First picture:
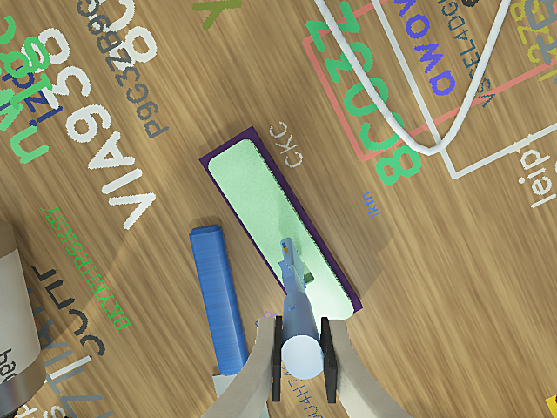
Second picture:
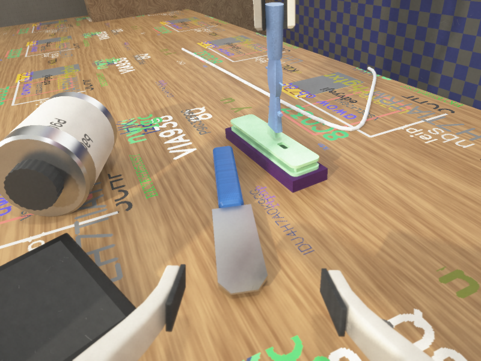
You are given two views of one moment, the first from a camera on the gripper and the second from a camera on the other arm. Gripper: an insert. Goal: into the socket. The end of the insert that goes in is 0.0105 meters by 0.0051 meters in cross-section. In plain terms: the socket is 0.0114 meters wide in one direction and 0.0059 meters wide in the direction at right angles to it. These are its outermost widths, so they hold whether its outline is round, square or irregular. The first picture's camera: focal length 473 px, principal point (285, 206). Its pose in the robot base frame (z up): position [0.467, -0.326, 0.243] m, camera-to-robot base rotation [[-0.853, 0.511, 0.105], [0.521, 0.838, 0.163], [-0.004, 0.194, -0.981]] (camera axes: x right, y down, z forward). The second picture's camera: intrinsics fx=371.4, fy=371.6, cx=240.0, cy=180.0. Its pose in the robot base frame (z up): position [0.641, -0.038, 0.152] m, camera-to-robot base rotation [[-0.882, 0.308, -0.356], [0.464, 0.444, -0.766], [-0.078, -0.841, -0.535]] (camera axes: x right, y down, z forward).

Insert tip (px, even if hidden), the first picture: (291, 250)
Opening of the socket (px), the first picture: (304, 273)
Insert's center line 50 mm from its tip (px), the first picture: (296, 292)
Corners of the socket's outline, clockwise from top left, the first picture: (293, 267), (303, 261), (315, 279), (305, 285)
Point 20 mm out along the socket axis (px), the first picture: (306, 288)
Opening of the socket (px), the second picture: (283, 145)
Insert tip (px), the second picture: (275, 135)
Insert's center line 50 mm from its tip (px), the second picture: (274, 73)
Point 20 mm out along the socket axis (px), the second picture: (283, 121)
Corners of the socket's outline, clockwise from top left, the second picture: (276, 143), (282, 141), (291, 147), (284, 149)
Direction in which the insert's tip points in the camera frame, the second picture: [0.06, 0.82, 0.57]
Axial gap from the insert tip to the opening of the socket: 0.30 cm
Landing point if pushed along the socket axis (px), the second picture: (275, 138)
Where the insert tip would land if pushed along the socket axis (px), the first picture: (291, 249)
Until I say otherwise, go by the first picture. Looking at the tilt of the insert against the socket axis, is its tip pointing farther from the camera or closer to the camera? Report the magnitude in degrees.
Closer, 2°
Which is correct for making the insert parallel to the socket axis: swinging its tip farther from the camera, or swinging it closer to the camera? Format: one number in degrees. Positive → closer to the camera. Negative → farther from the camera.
-2
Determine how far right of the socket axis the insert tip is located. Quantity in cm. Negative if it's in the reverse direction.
-0.54
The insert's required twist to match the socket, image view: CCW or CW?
CCW
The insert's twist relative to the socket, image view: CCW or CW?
CW
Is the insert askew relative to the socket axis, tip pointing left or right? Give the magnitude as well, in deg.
Left, 1°
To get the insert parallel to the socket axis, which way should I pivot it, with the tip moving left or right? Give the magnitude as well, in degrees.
Right, 1°
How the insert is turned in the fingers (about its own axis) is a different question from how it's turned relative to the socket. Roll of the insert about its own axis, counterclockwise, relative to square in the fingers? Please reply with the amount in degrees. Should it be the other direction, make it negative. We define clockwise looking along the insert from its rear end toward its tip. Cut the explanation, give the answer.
+25
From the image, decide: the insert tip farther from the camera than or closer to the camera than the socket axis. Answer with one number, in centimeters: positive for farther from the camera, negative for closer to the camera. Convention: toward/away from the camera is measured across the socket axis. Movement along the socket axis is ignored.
-1.29
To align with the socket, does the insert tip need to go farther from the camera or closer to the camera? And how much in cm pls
Farther, 1.29 cm
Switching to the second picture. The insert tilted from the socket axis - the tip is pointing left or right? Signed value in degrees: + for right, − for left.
-1
